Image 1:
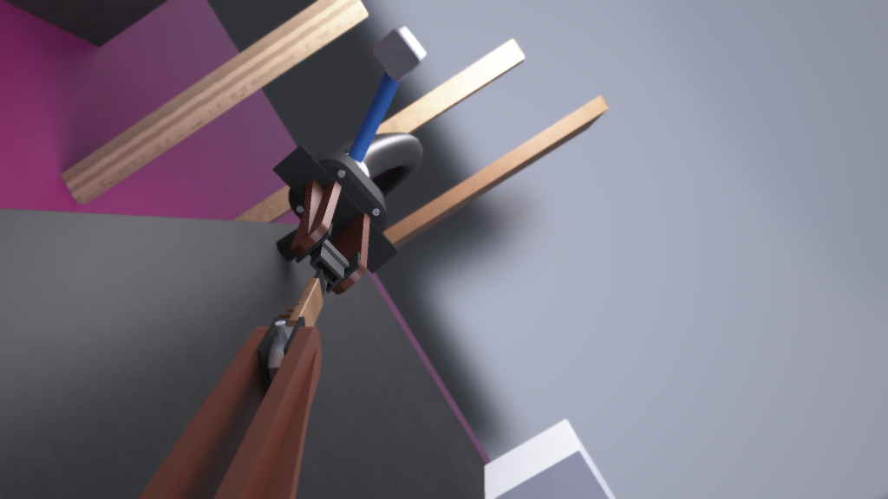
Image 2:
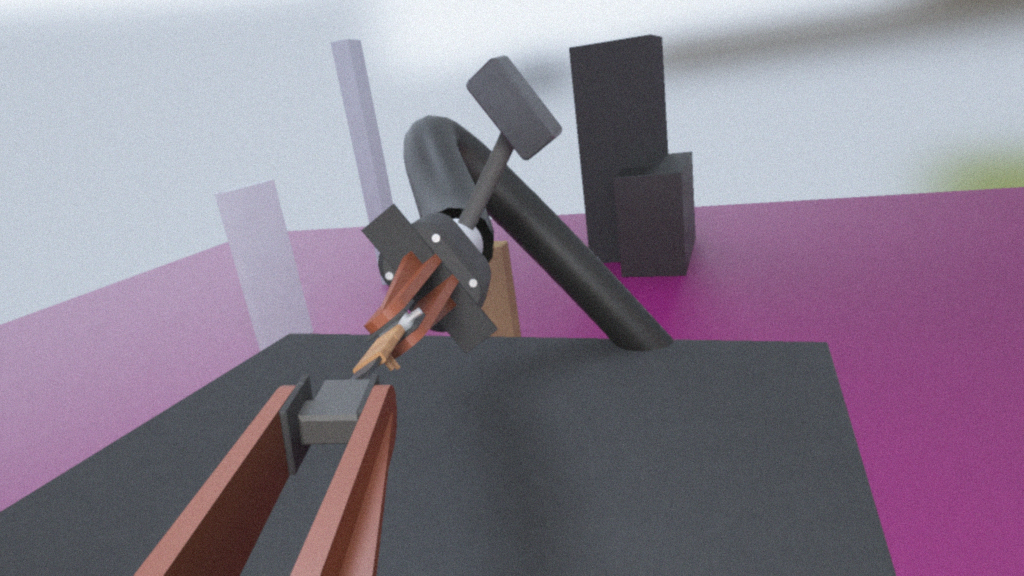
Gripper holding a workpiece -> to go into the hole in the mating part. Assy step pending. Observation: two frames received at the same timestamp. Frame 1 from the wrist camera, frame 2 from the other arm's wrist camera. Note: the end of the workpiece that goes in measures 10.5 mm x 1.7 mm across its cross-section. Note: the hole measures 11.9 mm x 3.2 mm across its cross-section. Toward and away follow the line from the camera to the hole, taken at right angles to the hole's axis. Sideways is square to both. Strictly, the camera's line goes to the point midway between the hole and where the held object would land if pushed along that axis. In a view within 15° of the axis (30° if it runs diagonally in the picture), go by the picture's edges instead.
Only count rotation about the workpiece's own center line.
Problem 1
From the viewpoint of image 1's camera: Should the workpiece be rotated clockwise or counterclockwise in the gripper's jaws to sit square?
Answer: clockwise

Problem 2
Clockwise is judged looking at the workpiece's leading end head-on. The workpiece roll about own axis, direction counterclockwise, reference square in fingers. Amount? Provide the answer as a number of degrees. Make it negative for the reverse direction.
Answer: -3

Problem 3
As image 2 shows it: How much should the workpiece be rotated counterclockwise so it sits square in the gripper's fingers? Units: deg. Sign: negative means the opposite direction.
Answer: 3
